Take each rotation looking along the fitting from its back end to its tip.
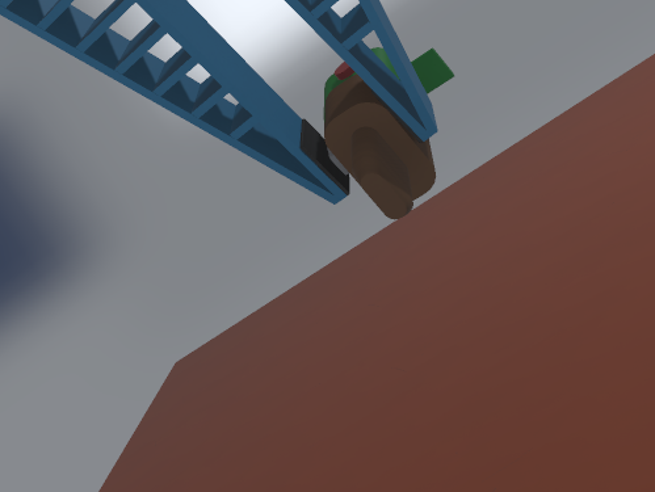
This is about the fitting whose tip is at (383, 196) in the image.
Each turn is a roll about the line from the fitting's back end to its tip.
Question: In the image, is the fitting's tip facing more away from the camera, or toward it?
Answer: toward
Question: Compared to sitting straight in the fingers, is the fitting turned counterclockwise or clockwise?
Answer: counterclockwise
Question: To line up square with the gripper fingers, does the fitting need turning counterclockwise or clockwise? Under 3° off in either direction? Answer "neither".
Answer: clockwise
